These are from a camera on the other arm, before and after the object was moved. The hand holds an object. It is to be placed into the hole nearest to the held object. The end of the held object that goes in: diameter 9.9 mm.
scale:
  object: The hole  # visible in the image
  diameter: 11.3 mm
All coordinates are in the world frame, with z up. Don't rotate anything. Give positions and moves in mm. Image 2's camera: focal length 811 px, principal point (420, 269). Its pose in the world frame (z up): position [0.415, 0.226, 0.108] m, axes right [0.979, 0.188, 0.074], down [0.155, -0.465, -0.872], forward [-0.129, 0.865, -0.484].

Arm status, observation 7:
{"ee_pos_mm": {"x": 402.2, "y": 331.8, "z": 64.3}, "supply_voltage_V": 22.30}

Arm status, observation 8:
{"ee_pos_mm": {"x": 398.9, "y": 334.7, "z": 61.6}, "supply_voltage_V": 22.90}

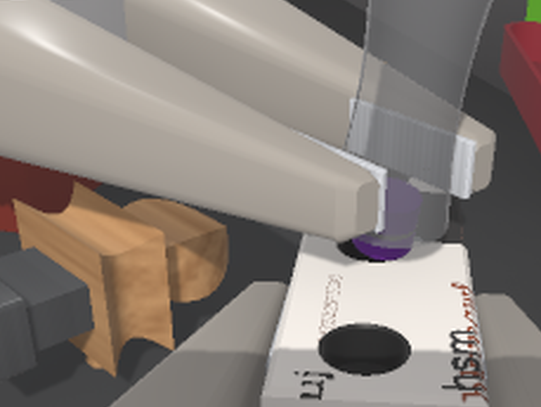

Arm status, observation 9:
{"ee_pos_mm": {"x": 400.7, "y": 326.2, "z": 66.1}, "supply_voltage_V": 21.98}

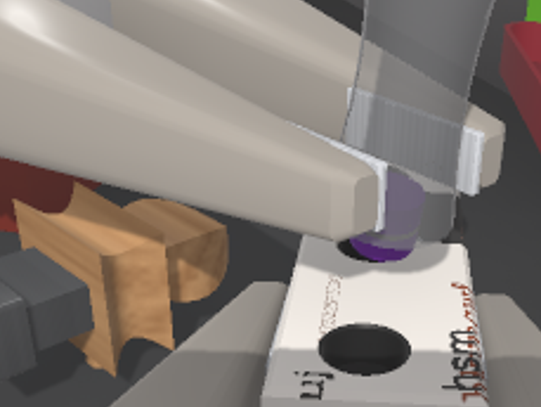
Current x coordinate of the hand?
400.7
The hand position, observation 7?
{"x": 402.2, "y": 331.8, "z": 64.3}
